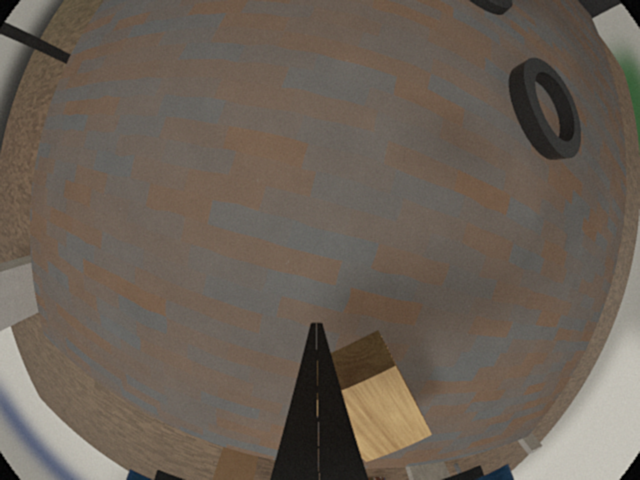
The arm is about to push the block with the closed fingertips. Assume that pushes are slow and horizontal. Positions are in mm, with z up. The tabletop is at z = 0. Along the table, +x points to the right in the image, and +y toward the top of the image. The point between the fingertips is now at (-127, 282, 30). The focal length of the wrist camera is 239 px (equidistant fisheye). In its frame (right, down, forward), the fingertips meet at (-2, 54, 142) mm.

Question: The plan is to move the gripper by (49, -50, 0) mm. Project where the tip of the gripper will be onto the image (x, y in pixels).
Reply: (384, 379)

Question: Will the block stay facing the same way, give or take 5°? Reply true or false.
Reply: false

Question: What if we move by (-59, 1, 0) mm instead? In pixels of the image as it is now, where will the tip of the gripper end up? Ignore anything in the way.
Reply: (226, 321)
